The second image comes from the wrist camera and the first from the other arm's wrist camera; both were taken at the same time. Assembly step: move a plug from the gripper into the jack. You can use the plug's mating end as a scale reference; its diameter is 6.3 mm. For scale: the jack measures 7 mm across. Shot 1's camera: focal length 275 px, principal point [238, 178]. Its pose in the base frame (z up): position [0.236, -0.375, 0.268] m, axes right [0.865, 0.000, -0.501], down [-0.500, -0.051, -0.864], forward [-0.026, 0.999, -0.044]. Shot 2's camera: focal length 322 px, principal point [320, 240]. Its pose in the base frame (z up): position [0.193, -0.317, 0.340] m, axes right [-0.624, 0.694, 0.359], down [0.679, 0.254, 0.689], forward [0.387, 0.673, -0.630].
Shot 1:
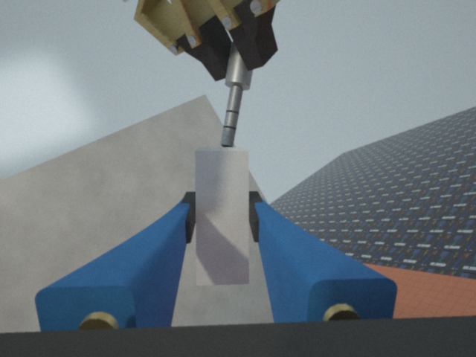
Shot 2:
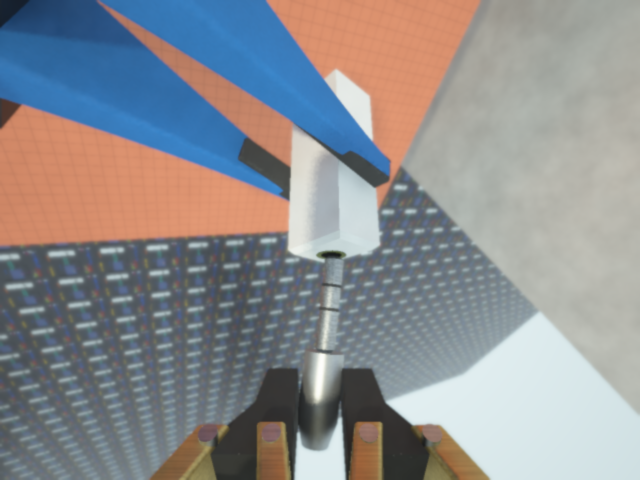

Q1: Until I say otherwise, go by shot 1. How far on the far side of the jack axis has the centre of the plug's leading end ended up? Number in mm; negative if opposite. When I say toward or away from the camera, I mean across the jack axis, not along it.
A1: 1.3
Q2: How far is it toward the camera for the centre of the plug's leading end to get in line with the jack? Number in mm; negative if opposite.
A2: 1.3
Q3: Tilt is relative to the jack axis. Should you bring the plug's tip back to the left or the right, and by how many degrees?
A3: The right, 10°
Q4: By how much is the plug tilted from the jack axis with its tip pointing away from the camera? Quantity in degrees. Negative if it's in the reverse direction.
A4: -1
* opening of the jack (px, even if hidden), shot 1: [226, 148]
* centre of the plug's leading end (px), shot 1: [226, 147]
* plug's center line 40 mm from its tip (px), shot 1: [240, 65]
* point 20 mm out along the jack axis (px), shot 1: [226, 106]
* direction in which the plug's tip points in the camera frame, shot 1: [-0.18, 0.98, 0.03]
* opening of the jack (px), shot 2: [331, 255]
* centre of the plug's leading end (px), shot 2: [334, 257]
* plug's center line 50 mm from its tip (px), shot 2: [317, 421]
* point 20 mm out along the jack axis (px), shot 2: [332, 316]
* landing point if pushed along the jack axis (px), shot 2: [334, 255]
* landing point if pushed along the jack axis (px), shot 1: [226, 148]
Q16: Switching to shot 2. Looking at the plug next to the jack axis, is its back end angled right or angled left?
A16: left
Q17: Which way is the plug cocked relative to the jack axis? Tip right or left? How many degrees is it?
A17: right, 7°
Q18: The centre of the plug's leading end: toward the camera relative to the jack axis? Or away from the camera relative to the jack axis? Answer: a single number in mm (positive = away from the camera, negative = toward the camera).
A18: 0.7
